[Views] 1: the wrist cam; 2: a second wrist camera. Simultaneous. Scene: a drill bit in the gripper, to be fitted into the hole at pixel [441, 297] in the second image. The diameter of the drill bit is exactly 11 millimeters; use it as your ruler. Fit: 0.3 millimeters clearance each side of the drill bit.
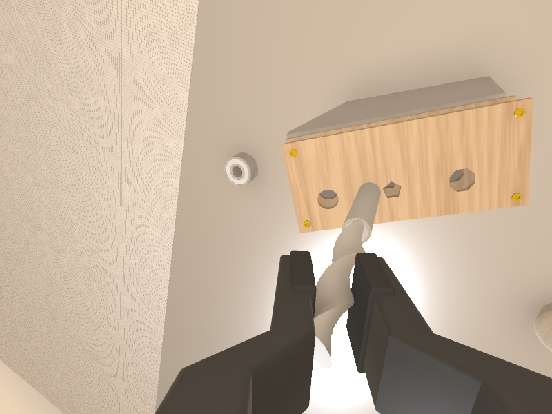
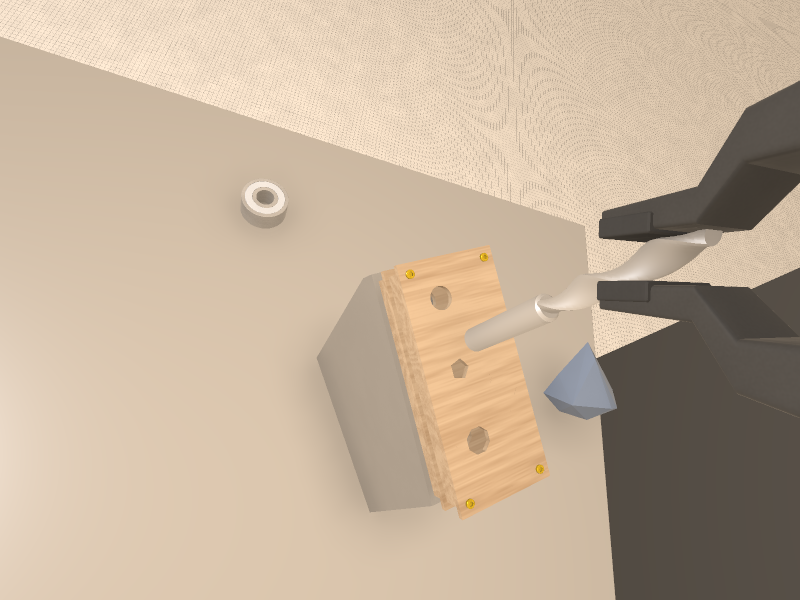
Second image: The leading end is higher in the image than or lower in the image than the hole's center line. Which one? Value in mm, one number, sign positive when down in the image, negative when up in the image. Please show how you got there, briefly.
Leading end at (473, 340), hole at (441, 297)
Gap along the axis ≈ 10.5 mm
Pushed straight in, it lands at (461, 341)
Its miss has a component of 46.0 px down in the image
Scale that way ≈ 2.13 px/mm
Offset = 46.0 / 2.13 = 21.6 mm
Final answer: 21.6

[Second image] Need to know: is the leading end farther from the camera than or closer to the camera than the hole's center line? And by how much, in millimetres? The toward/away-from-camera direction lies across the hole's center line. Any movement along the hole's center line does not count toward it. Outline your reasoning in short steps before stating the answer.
The second image: leading end at (473, 340), hole at (441, 297)
The first image: leading end at (369, 192), hole at (328, 199)
Let g be the gap along the axis, d the offset away from the second image's camera, and s the offset downward in the second image
s ≈ 21.6 mm
In the second image it looks 9.5 mm out along the axis: 0.51 g + 0.86 d - 0.08 s = 9.5
In the first image it looks -4.8 mm out along the axis: 0.35 g - 0.93 d - 0.09 s = -4.8
Solving: g = 10.3 mm, d = 6.9 mm
Final answer: farther, 6.9 mm

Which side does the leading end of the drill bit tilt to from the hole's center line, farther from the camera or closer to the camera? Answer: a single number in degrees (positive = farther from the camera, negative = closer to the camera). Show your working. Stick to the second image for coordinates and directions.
If it were straight, the drill bit would be seen about 33° from end-on
It's seen about 36° from end-on
Its tail end leans 36 - 33 = 3° farther from the camera, so its leading end points closer to the camera
Final answer: -3

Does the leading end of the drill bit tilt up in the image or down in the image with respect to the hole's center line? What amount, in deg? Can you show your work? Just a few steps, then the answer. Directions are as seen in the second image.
Leading end at (473, 340)
50 mm back along its center line: (547, 307)
If it were straight, that would be at (550, 333)
The difference has a component of 26.5 px up in the image
At about 2.77 px/mm, that's 26.5 / 2.77 = 9.6 mm
Its tail end leans asin(9.6 / 50) = 11° that way, so its leading end points down in the image
Final answer: down, 11°
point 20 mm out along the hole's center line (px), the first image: (327, 213)
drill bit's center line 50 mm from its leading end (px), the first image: (356, 231)
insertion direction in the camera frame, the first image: [0.16, -0.37, 0.92]
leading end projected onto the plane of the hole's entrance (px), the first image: (367, 185)
